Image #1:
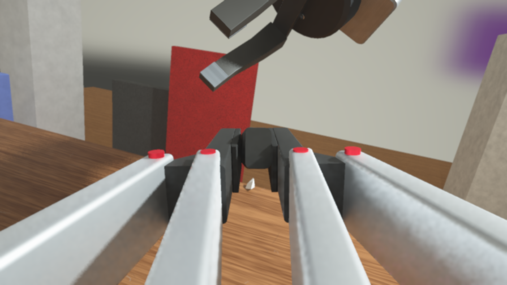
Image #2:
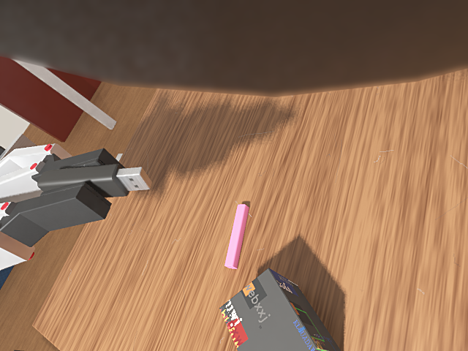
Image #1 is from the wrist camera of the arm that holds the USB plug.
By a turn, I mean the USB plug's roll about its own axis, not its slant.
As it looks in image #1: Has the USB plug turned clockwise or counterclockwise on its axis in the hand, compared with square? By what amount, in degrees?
Clockwise, 2 degrees
